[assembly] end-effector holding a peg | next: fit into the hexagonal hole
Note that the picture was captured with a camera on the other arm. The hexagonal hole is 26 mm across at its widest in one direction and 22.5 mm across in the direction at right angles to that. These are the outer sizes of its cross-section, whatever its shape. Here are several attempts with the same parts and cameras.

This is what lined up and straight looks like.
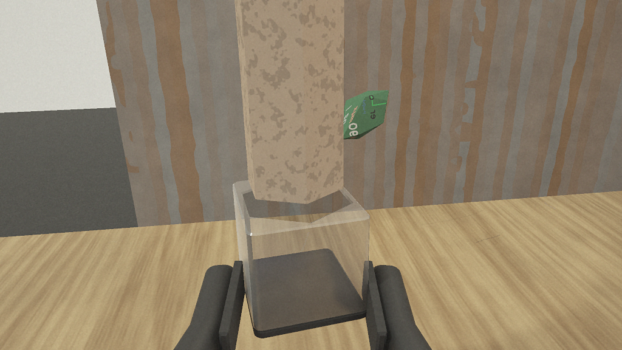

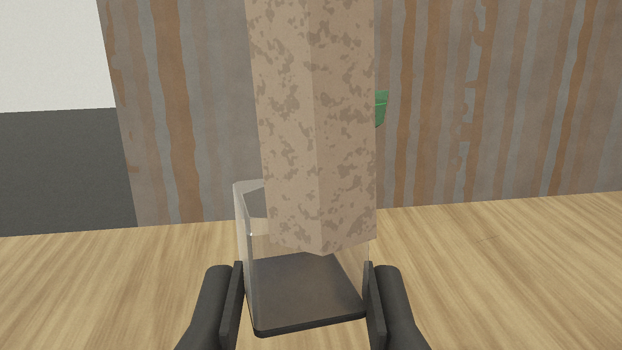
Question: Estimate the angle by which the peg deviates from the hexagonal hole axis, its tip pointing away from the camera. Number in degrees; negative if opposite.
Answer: 0
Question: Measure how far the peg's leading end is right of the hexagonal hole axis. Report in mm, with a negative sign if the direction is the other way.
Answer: +5.7
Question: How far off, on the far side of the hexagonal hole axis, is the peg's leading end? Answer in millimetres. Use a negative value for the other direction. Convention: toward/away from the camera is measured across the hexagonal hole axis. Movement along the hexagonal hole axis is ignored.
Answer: -16.3
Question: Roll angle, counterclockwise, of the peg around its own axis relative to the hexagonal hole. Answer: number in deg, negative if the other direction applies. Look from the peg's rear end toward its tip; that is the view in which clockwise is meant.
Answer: -17

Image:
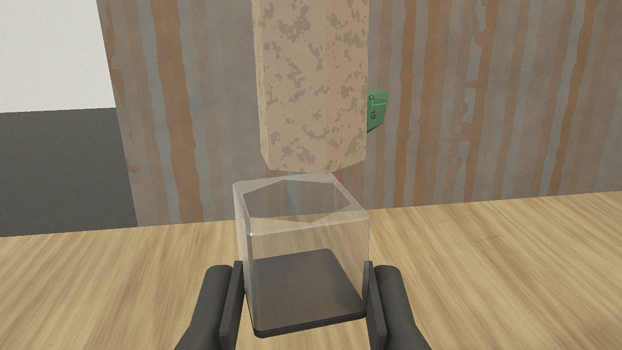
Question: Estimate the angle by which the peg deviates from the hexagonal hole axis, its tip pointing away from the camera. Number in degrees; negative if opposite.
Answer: 0
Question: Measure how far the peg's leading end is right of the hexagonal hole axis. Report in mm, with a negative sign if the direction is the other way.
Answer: +3.9
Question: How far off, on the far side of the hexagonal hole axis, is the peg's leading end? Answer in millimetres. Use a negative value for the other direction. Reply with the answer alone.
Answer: -6.4
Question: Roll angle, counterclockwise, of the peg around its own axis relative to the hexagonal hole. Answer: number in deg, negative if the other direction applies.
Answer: -1
